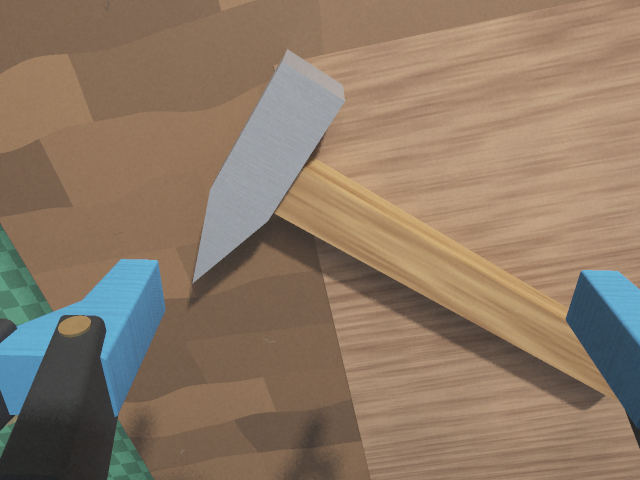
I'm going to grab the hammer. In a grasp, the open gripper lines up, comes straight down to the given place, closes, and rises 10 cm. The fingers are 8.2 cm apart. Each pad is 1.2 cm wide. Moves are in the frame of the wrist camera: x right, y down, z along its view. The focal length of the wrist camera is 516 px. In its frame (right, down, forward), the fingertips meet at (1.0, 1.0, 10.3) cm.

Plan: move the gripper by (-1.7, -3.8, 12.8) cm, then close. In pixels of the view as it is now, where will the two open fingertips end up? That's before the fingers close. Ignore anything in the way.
(211, 175) and (394, 179)

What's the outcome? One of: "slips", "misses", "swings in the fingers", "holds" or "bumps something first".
holds
